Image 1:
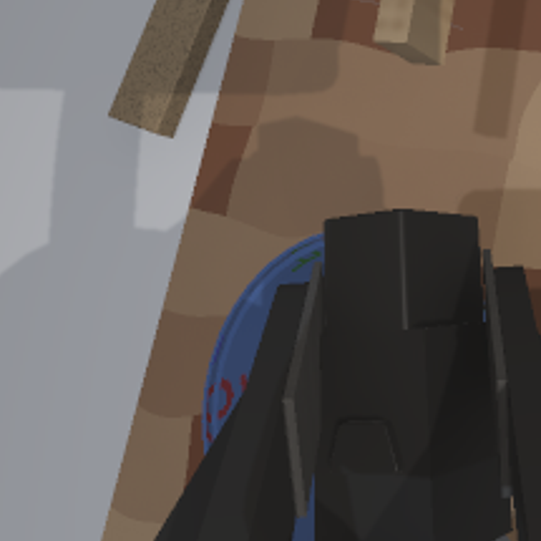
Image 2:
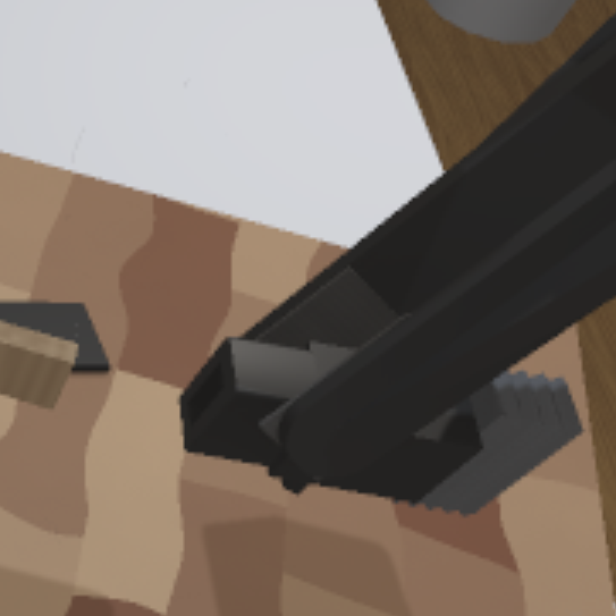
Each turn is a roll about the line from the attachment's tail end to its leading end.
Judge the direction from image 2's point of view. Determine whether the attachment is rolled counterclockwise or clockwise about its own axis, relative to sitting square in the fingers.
clockwise
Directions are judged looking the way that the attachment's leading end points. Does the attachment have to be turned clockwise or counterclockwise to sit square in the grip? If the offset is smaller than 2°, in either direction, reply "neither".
clockwise
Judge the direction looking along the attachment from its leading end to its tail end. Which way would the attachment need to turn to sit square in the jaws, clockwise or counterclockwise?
counterclockwise
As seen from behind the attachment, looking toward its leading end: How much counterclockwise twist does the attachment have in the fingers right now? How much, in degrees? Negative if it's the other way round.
30.5
